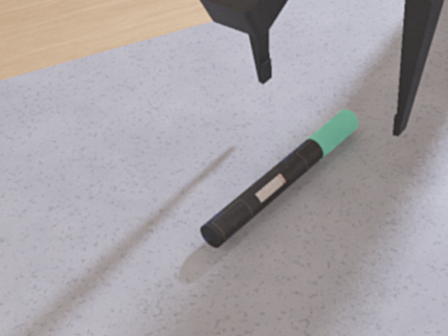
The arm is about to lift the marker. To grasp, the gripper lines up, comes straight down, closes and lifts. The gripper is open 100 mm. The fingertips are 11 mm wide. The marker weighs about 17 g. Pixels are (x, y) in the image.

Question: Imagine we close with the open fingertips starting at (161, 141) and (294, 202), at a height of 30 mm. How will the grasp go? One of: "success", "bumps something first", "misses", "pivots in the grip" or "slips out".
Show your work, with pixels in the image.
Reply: Way in: clear.
Between the pads: nothing. They close 14 mm short of it.
Answer: misses
